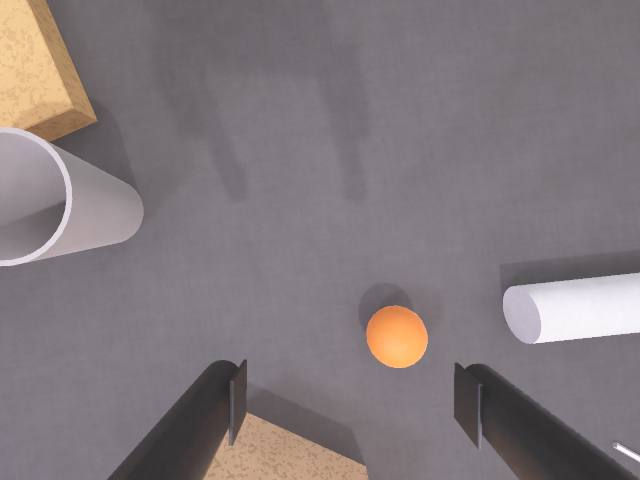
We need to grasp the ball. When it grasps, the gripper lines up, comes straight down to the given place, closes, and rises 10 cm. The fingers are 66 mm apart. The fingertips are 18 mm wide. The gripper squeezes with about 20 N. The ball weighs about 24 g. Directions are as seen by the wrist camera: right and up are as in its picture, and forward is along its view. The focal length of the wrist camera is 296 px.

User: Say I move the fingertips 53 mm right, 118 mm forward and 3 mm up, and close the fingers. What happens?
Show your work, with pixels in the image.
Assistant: Open fingertips: [360, 301] and [452, 302]
Their height above the table: 22 mm
Way in: clear.
The fingers overlap it by 13 mm from their tips.
They only catch its edge, so the first finger pushes it aside.
Answer: A finger catches its edge, and pushes it aside.
